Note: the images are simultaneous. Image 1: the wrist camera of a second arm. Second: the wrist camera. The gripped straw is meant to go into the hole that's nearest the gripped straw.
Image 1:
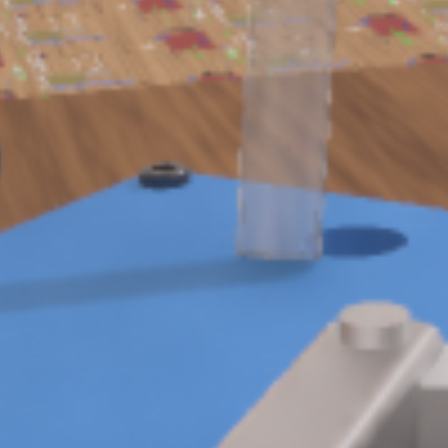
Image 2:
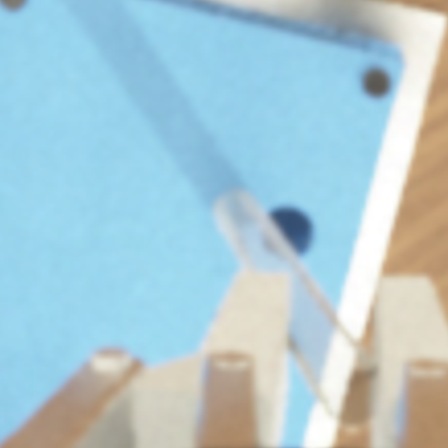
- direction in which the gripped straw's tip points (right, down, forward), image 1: [-0.07, 0.98, 0.17]
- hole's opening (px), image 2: [287, 233]
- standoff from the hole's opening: 1 mm
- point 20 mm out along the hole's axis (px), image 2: [282, 256]
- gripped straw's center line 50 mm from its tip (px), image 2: [275, 273]
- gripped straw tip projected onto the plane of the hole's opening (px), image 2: [236, 209]
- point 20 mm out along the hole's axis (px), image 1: [350, 82]
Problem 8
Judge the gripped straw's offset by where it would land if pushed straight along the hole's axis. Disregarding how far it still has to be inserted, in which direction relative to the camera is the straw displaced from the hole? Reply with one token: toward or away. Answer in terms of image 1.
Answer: toward
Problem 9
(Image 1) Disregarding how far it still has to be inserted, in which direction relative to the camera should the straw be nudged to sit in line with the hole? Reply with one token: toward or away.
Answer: away
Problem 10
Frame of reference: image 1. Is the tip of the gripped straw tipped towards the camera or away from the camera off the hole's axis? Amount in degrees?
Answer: towards, 12.7°
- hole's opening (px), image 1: [354, 241]
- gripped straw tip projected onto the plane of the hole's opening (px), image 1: [278, 266]
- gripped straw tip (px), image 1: [278, 255]
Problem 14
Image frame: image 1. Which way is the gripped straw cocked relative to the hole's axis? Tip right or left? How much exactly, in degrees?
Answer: left, 5.2°
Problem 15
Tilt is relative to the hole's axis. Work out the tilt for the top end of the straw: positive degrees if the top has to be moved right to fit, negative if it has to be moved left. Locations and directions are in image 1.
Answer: -5.2°
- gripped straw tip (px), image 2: [236, 210]
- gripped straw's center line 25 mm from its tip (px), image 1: [290, 45]
